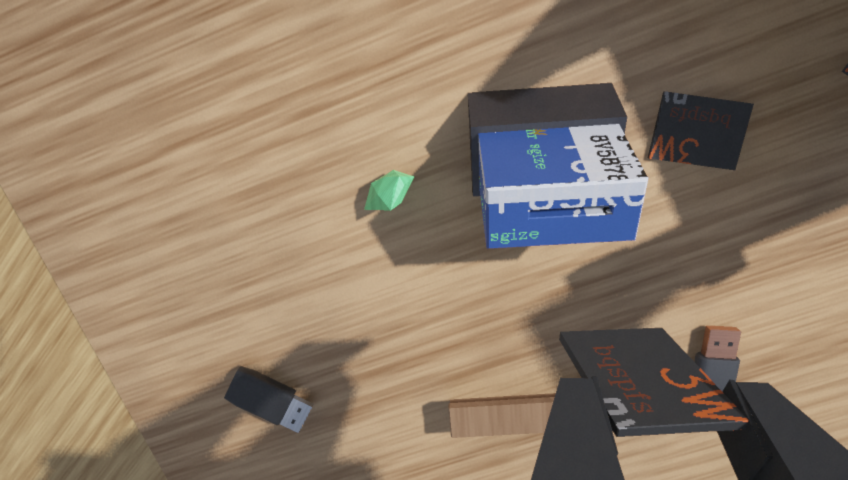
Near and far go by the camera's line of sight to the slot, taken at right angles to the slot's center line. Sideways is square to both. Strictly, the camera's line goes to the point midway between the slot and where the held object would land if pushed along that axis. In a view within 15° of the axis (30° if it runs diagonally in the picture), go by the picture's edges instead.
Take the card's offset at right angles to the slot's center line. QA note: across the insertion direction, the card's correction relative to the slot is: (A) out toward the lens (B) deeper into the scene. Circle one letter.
B

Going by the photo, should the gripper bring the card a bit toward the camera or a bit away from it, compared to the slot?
A bit away from the camera, 3.5 mm.

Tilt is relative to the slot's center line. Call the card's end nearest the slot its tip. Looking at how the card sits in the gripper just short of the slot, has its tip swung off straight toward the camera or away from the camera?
Its tip has swung 13° away from the camera.

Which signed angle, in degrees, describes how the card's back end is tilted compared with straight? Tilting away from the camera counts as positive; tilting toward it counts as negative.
-13°

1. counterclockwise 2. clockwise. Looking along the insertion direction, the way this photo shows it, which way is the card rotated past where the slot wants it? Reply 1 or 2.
2

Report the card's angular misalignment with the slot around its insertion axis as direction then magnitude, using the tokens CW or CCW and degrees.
CW 6

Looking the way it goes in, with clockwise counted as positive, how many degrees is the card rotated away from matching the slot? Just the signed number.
+6

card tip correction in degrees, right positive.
12

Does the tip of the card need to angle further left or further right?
Further right
